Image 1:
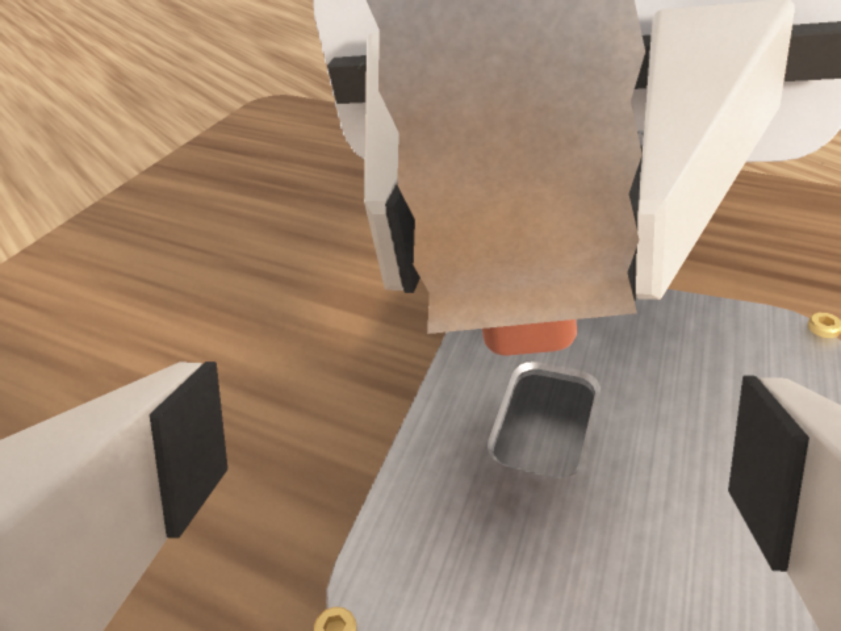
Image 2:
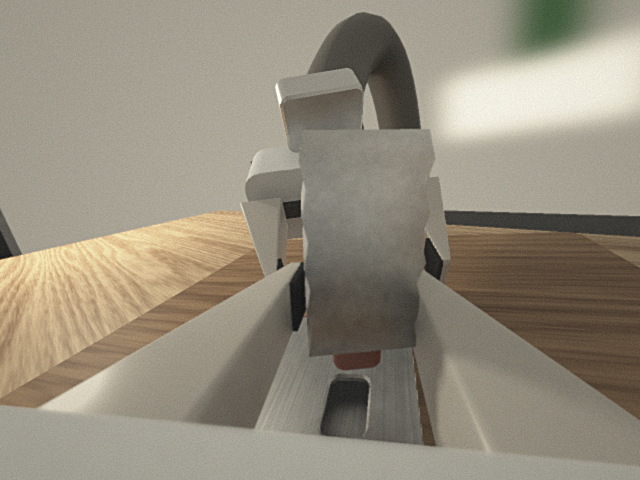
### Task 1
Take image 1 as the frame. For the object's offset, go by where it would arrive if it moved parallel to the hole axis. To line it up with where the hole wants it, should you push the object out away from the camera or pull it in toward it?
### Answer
Pull in
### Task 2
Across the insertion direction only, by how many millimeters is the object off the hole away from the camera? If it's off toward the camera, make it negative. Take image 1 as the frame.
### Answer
+1 mm
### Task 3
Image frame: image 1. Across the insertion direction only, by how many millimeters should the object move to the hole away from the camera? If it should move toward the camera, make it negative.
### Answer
-1 mm
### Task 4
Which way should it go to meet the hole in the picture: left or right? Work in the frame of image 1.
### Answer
Right
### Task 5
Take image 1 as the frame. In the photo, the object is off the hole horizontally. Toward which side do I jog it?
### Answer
The right side
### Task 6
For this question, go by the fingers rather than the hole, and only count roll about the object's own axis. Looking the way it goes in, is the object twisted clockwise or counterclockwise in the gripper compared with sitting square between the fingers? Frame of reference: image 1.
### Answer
It's twisted counterclockwise in the gripper.
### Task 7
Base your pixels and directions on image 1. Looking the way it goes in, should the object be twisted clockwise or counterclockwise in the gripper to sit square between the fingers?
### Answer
It should be twisted clockwise in the gripper.
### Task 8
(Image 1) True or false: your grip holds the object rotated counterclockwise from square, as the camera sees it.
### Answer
True
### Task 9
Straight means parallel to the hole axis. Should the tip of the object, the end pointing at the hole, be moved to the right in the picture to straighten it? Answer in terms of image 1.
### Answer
No
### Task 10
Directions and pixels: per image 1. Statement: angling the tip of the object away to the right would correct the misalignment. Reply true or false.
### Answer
false
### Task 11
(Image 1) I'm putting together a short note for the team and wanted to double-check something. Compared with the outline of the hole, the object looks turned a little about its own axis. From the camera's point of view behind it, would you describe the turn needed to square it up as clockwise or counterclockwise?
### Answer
Clockwise
